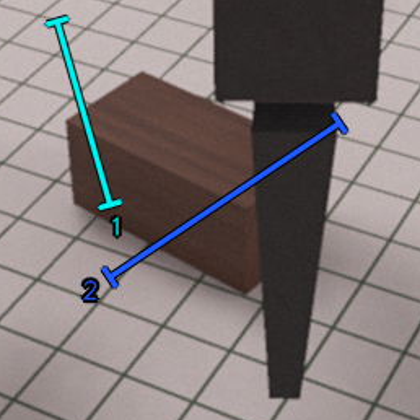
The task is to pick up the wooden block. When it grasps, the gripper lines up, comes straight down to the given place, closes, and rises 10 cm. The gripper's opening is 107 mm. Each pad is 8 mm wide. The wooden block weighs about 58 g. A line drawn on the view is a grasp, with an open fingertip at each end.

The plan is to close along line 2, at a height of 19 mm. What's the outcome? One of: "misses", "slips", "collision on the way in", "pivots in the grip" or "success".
success
